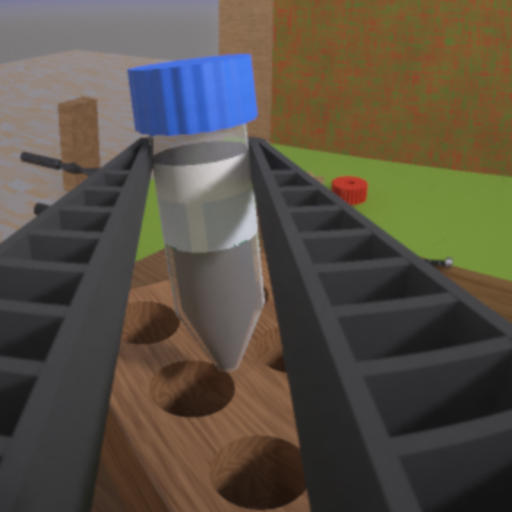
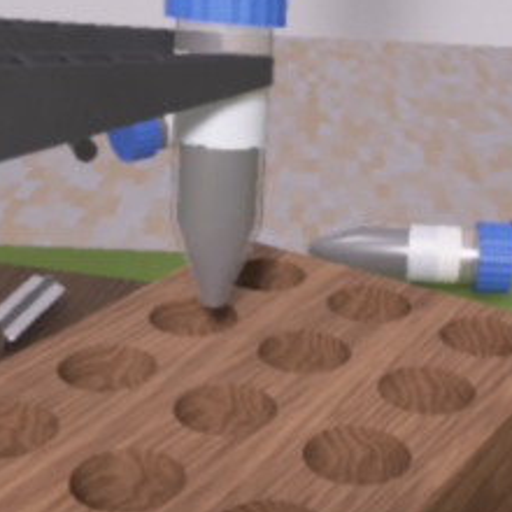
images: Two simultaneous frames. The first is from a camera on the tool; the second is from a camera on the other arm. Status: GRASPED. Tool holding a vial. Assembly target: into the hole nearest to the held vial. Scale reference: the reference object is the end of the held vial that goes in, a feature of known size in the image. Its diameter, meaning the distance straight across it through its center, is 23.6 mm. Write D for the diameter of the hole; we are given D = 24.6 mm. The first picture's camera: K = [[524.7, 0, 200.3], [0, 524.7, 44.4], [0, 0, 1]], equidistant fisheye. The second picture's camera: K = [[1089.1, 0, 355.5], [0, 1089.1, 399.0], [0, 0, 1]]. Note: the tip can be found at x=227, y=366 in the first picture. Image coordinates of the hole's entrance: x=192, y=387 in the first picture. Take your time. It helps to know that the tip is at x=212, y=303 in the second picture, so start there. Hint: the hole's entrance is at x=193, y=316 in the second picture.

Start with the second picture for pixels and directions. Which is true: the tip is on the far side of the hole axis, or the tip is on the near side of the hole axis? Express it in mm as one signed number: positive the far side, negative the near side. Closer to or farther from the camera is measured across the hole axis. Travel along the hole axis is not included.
-9
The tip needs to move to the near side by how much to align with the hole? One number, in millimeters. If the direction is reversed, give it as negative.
-9
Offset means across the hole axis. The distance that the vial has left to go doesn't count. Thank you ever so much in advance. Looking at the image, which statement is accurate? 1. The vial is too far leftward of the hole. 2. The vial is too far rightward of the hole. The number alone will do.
2
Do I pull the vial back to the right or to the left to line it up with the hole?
left
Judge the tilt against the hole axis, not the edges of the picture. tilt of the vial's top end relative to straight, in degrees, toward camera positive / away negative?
-9.3°
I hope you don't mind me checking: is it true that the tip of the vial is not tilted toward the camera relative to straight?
No
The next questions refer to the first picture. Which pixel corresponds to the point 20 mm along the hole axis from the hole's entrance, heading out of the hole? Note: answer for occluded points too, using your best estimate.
x=191, y=337
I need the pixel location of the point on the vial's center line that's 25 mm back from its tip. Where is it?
x=218, y=292
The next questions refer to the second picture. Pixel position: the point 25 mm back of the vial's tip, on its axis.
x=216, y=210
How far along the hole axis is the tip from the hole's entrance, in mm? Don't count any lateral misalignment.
8 mm
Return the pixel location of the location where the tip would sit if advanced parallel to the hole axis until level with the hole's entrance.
x=212, y=330
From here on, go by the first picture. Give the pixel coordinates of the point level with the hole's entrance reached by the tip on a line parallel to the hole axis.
x=227, y=385
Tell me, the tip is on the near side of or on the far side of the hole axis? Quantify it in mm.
Far side, 1 mm
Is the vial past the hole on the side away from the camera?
Yes
